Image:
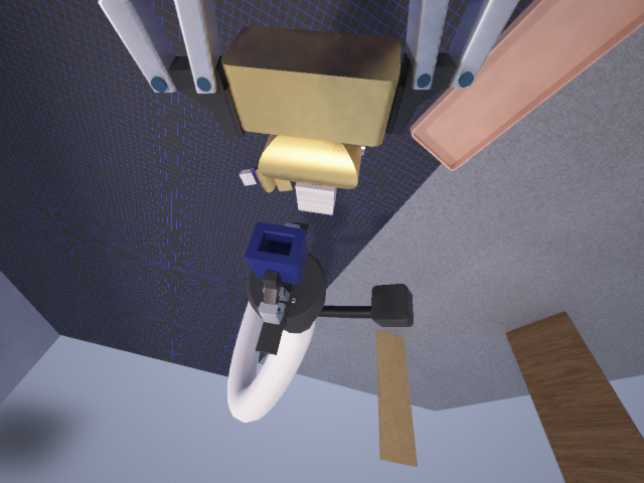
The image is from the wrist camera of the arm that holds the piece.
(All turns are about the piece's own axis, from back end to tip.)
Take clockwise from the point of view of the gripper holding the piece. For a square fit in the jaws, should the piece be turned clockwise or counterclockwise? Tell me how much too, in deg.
12 degrees counterclockwise
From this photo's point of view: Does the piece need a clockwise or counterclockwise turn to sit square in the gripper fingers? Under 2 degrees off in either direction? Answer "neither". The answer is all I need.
Counterclockwise
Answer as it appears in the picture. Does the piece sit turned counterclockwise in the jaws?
No
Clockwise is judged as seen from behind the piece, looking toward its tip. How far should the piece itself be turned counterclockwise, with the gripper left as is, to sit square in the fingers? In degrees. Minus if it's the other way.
12
